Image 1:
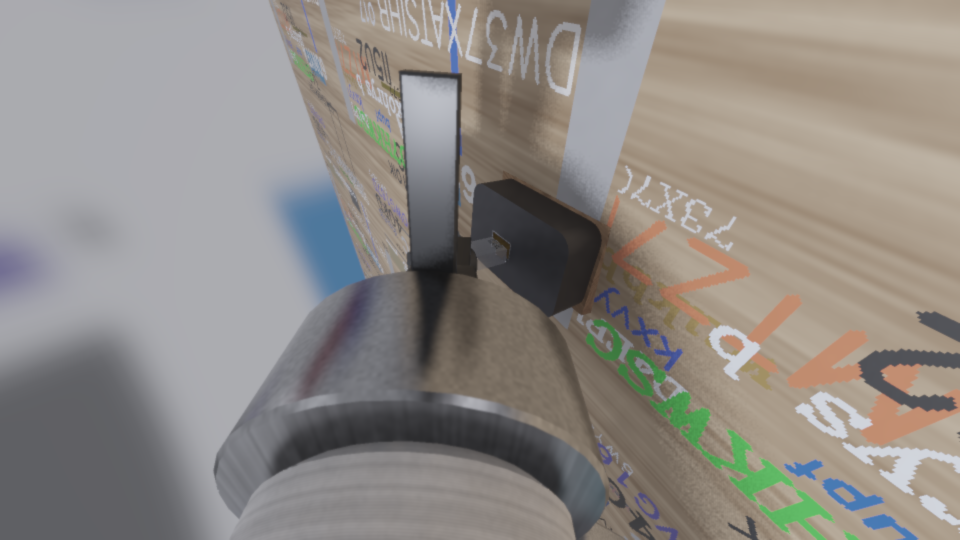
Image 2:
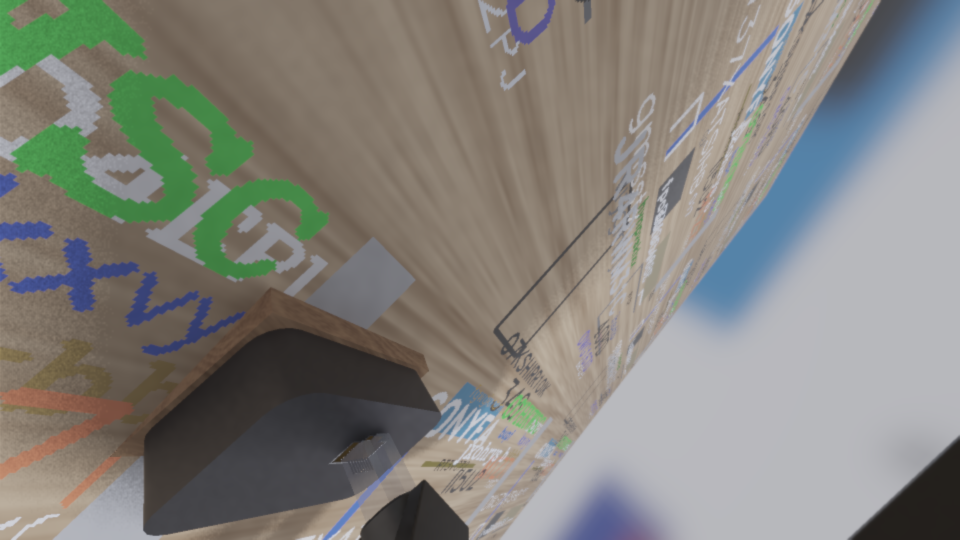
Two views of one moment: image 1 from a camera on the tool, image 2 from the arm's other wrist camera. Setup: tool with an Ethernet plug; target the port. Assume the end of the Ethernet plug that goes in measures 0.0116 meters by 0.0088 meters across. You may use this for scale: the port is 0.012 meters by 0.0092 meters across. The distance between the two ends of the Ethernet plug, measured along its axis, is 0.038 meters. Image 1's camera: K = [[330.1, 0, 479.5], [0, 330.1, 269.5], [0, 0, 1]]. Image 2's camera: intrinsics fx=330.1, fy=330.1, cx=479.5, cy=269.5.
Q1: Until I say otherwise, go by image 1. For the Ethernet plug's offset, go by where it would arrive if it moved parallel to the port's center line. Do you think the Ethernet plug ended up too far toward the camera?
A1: No
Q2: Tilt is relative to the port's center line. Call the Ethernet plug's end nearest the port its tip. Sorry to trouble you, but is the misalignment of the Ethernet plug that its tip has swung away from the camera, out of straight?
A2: No
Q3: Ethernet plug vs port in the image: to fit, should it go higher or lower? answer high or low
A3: high
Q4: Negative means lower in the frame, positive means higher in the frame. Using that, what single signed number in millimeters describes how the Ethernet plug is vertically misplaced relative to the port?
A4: -1.6 mm
